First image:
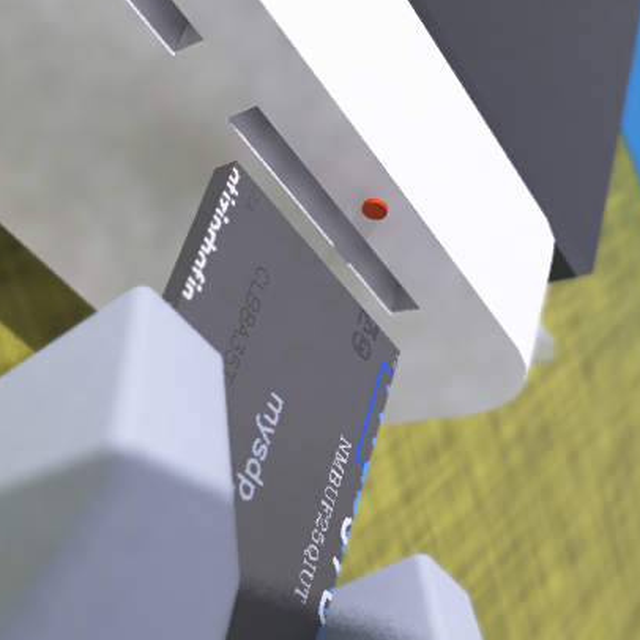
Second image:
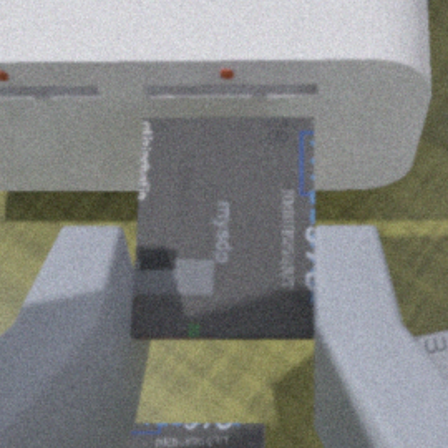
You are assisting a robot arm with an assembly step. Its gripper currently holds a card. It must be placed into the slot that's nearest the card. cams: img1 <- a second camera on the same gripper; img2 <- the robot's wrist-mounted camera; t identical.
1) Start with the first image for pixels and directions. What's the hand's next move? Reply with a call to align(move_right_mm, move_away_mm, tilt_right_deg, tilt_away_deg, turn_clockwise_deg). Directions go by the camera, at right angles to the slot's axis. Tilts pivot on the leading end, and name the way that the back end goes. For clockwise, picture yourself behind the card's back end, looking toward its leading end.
align(0.0, 0.0, 0, 0, 0)

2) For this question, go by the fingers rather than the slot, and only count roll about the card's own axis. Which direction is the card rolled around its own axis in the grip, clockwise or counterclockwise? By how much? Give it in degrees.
0.0 degrees
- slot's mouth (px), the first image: (330, 220)
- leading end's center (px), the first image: (315, 265)
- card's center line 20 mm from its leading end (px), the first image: (242, 479)
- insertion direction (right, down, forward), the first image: [0.33, -0.85, 0.41]
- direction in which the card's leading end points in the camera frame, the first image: [0.33, -0.85, 0.41]
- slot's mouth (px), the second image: (230, 91)
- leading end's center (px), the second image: (229, 120)
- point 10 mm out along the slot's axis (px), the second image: (228, 154)
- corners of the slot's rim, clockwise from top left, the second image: (141, 85), (317, 84), (317, 96), (146, 97)
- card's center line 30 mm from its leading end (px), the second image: (223, 324)
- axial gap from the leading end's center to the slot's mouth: 5 mm
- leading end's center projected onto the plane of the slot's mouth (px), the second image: (230, 91)
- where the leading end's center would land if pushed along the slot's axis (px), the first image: (330, 220)
